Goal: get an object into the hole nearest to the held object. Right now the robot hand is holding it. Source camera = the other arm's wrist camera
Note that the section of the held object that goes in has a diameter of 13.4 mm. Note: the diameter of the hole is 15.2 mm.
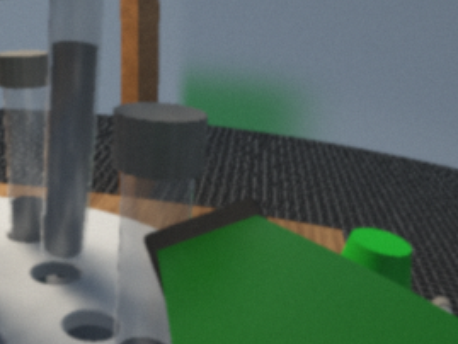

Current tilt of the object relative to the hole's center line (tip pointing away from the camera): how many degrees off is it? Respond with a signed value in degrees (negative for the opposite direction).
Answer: 8

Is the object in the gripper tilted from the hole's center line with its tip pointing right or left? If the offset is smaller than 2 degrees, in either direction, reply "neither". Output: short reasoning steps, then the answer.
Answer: Tip at (62, 251)
50 mm back along its center line: (72, 90)
If it were straight, that would be at (60, 84)
The difference has a component of 11.6 px right
At about 3.81 px/mm, that's 11.6 / 3.81 = 3.0 mm
Its back end leans asin(3.0 / 50) = 3° that way, so its tip points left
=> left

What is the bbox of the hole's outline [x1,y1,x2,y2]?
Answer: [31, 261, 81, 284]

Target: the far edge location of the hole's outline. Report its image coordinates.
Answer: (56, 261)

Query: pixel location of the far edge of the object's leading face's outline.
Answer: (62, 240)

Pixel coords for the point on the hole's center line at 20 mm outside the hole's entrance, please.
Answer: (55, 210)

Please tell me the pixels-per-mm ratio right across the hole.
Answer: 3.3

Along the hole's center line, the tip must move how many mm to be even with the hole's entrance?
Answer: 7.0 mm

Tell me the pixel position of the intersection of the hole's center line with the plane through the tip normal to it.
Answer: (56, 251)

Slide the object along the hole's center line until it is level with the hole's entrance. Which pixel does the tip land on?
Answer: (62, 272)

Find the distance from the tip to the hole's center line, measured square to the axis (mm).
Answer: 2.0 mm
